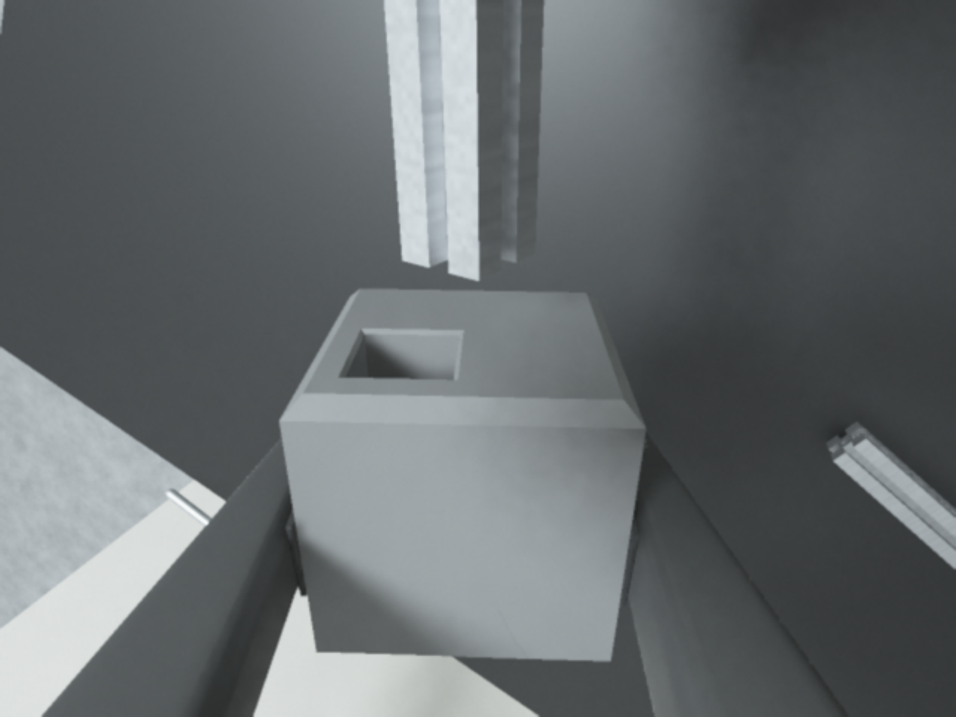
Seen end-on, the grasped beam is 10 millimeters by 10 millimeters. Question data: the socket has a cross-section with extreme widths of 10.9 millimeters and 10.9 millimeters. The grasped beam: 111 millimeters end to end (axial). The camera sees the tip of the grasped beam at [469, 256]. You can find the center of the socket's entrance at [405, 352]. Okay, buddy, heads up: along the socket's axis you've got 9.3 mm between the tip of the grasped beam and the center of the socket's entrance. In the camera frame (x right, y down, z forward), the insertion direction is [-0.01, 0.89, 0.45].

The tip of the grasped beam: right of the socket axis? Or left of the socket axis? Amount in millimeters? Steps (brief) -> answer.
Tip at [469, 256], socket at [405, 352]
Gap along the axis ≈ 9.3 mm
Pushed straight in, it lands at [469, 336]
Its miss has a component of 64.2 px right
Scale that way ≈ 9.16 px/mm
Offset = 64.2 / 9.16 = 7.0 mm
So: 7.0 mm right
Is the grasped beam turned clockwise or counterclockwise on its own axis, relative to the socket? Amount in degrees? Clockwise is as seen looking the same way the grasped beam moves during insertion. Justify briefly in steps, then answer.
Across its tip, its midline runs from [433, 247] to [508, 266]
Matched to the socket, that would run from [422, 256] to [517, 256]
So it's rolled about 36° clockwise
So: 36 degrees clockwise
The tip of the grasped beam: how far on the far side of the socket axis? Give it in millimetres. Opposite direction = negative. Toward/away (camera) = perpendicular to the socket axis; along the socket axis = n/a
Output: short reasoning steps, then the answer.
Tip at [469, 256], socket at [405, 352]
Gap along the axis ≈ 9.3 mm
Pushed straight in, it lands at [469, 336]
Its miss has a component of 14.4 px farther from the camera
Scale that way ≈ 3.94 px/mm
Offset = 14.4 / 3.94 = 3.7 mm
So: +3.7
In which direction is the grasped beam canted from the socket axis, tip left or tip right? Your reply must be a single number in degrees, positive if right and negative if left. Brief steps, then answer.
Tip at [469, 256]
20 mm back along its center line: [466, 45]
If it were straight, that would be at [470, 45]
The difference has a component of 4.4 px left
At about 10.99 px/mm, that's 4.4 / 10.99 = 0.4 mm
Its back end leans asin(0.4 / 20) = 1° that way, so its tip points right
So: +1
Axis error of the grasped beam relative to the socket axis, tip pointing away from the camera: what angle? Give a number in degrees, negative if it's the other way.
+1
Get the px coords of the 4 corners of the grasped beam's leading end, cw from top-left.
[402, 260], [462, 236], [535, 253], [478, 281]
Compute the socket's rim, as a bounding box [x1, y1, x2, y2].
[343, 330, 459, 377]
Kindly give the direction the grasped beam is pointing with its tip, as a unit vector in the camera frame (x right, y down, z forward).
[0.01, 0.88, 0.48]
